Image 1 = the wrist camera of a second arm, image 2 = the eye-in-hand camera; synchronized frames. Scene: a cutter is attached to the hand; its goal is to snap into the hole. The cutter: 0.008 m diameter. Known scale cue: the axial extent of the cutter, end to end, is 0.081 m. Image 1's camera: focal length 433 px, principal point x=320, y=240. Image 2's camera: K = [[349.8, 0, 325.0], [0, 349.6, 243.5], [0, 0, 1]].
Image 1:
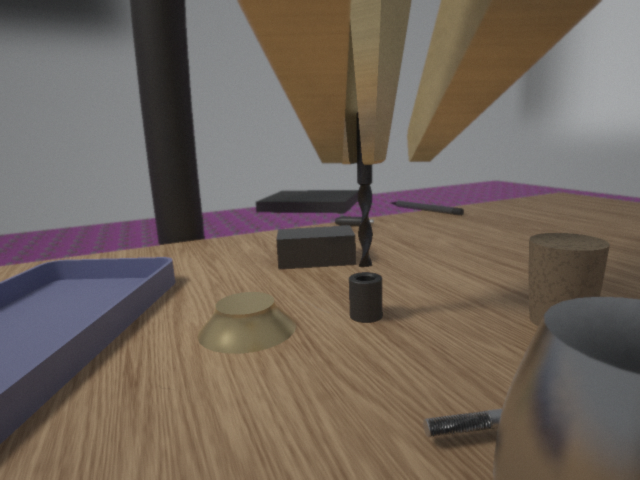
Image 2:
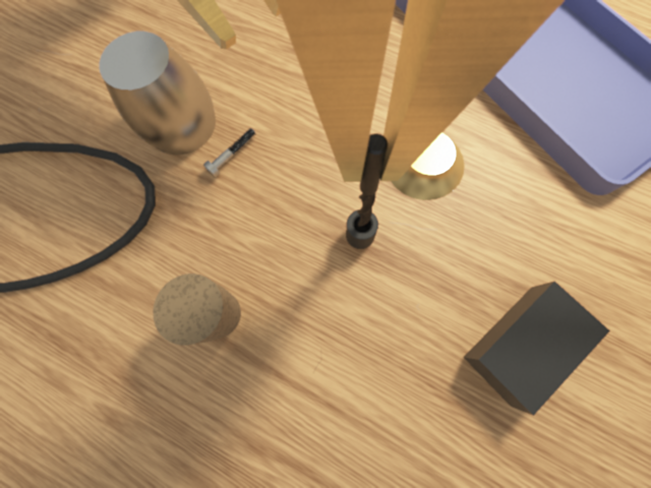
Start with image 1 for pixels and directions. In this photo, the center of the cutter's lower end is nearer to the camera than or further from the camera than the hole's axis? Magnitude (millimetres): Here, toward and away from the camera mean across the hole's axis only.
Further, 0.2 mm
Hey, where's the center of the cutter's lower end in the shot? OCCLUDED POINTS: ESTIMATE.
x=365, y=266
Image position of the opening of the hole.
x=365, y=277
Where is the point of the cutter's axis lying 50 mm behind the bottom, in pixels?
x=364, y=173
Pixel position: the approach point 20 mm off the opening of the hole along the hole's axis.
x=364, y=241
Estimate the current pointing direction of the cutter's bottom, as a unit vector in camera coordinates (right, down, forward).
[0.03, 0.97, 0.25]
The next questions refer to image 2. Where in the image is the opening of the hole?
x=362, y=223
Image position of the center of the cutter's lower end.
x=363, y=220
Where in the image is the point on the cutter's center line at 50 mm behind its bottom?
x=369, y=182
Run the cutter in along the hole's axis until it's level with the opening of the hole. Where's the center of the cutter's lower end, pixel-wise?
x=362, y=224
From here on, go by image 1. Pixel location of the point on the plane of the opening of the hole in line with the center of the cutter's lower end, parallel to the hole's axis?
x=365, y=277
